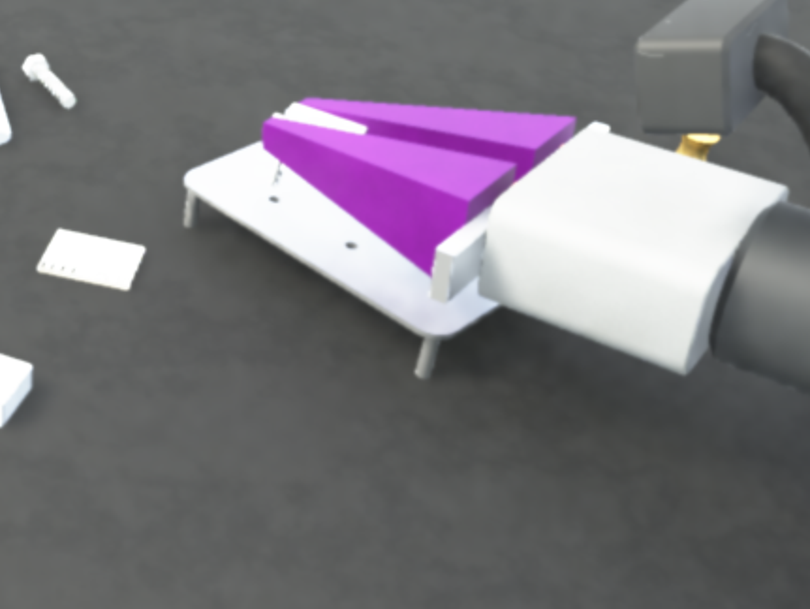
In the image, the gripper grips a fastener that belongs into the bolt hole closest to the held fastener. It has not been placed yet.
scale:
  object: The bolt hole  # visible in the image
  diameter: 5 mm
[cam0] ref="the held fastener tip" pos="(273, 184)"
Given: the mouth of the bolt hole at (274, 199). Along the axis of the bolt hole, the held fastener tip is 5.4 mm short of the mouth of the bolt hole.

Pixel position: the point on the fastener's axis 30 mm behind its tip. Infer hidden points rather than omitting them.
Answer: (298, 118)
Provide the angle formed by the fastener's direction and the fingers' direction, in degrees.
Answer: 73 deg
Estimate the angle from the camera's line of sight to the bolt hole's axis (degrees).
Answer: 59 deg
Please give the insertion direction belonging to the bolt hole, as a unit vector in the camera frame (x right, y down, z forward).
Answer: [-0.12, 0.80, 0.58]
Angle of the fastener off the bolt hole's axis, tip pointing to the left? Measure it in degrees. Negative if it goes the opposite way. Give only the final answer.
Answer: +9
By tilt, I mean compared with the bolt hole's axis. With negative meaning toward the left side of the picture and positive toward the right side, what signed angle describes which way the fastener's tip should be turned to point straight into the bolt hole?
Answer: +9°
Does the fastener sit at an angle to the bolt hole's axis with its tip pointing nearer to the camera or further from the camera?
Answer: further
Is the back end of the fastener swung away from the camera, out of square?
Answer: No
